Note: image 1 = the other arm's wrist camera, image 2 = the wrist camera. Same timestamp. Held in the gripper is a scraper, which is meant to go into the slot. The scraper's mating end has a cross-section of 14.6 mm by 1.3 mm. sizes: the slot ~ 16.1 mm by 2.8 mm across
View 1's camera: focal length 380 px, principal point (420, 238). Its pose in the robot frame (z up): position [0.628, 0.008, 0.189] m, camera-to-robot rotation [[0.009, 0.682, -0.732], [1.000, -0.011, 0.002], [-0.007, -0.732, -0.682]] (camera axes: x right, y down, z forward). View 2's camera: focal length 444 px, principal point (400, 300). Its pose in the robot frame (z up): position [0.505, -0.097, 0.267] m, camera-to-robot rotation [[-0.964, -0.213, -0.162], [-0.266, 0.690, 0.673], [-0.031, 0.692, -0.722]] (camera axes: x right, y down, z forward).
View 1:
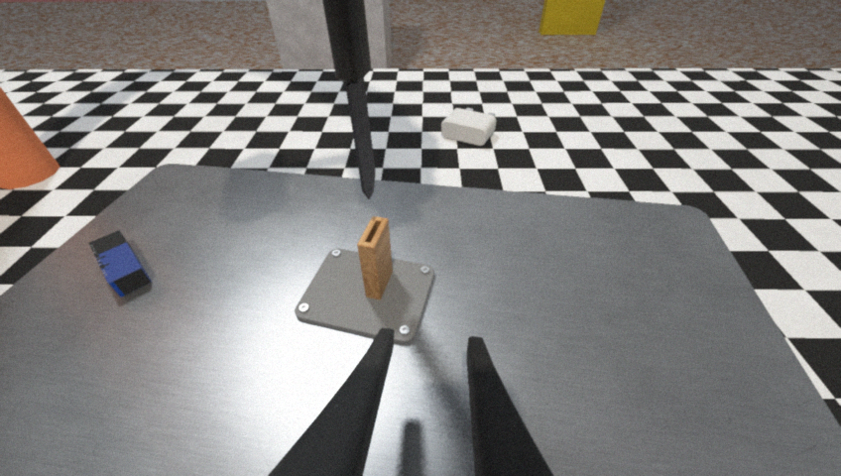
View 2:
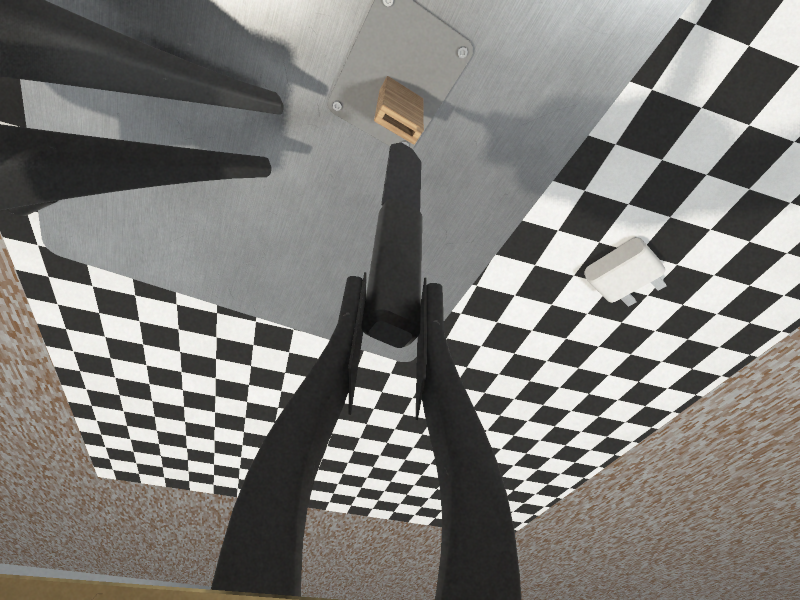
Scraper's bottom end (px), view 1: (370, 195)
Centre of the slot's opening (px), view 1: (373, 230)
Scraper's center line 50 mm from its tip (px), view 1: (356, 89)
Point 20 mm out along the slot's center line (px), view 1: (369, 198)
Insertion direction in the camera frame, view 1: [0.01, 0.73, 0.68]
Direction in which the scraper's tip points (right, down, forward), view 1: [0.02, 0.72, 0.70]
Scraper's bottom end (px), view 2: (406, 146)
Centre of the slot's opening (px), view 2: (399, 125)
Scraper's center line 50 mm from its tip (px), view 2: (401, 206)
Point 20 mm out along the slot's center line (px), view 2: (397, 144)
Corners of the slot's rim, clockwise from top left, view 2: (385, 113), (415, 131), (412, 136), (382, 119)
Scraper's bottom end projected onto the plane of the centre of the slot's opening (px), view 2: (407, 128)
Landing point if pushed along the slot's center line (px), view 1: (374, 225)
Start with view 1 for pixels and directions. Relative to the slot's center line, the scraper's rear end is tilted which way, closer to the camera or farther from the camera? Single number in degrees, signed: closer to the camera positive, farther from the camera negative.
1
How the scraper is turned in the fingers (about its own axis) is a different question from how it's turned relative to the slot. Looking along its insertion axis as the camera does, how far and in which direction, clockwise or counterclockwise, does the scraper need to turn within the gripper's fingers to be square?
It needs to turn 26° counterclockwise in the fingers.
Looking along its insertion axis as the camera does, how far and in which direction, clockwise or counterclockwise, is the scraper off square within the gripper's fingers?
It's 26° clockwise off square in the fingers.
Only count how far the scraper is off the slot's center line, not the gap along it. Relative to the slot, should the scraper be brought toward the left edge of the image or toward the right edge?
It should be brought toward the left edge.
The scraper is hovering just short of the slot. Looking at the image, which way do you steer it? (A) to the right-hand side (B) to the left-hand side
B
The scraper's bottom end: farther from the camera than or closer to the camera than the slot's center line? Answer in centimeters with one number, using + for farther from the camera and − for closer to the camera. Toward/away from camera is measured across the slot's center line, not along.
0.4
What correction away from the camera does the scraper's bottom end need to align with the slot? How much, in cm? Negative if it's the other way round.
-0.4
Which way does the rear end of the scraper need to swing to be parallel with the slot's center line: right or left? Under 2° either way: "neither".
neither
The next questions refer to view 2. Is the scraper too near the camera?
No
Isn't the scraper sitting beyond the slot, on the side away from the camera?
Yes
